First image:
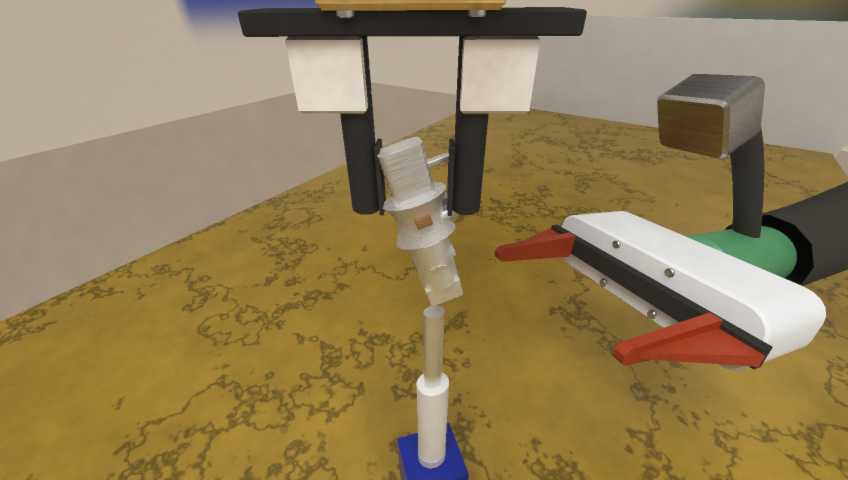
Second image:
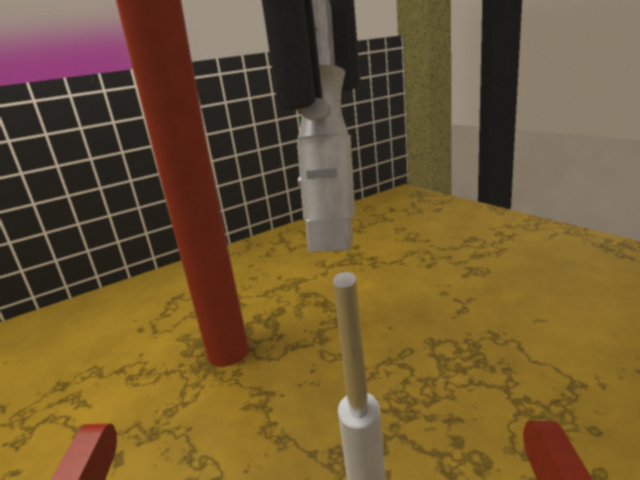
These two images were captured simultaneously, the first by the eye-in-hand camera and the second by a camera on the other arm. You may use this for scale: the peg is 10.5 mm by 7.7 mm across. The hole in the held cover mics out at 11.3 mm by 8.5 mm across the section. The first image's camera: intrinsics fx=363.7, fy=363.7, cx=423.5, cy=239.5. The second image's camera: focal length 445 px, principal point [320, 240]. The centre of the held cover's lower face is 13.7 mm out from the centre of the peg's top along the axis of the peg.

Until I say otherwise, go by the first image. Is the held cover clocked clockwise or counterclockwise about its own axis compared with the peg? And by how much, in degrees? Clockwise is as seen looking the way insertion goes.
clockwise, 3 degrees
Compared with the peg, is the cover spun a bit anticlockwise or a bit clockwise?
clockwise
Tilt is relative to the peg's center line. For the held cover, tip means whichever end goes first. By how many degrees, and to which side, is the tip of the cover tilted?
14° to the right
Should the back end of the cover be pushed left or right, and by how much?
Right, 14°
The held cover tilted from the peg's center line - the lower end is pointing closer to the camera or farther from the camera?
farther
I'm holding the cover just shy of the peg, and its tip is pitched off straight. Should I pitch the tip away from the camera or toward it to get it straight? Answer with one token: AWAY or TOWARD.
TOWARD
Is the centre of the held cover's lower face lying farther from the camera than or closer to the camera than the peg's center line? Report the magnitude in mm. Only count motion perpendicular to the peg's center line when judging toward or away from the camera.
closer, 1.2 mm
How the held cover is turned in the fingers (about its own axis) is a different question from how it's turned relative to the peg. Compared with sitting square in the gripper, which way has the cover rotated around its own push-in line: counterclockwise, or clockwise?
It has rotated counterclockwise, by 16 degrees.
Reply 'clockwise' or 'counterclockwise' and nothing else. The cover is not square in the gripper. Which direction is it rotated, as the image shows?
counterclockwise
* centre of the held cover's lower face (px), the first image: [443, 292]
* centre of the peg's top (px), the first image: [434, 311]
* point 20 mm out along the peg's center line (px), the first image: [434, 279]
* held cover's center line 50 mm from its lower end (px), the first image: [414, 198]
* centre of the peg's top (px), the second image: [344, 279]
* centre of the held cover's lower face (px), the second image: [331, 246]
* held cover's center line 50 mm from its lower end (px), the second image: [319, 78]
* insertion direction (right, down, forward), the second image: [0.12, 0.91, 0.39]
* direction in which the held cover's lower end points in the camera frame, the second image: [0.07, 0.98, 0.16]
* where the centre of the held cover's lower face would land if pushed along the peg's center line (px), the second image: [336, 285]
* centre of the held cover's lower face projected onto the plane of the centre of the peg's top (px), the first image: [442, 313]
